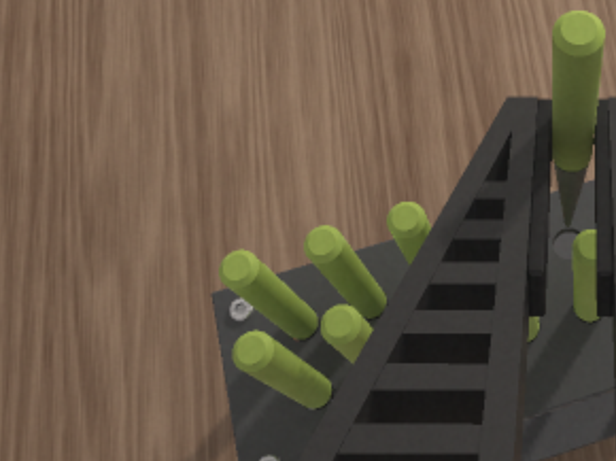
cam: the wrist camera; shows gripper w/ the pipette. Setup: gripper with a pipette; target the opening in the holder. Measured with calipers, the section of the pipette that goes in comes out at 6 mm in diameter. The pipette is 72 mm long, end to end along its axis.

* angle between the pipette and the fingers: 62°
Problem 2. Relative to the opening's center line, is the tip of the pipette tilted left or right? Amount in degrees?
left, 2°
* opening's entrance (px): (569, 243)
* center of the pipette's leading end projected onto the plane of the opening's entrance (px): (568, 244)
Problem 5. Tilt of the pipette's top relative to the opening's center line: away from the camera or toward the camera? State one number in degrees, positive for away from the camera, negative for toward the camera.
-1
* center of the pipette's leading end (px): (567, 223)
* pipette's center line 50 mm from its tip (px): (574, 109)
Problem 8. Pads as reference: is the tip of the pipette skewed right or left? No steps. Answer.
left
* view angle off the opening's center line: 18°
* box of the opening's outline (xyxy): [552, 228, 585, 259]
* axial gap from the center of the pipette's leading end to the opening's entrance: 12.7 mm
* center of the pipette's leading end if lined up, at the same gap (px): (568, 222)
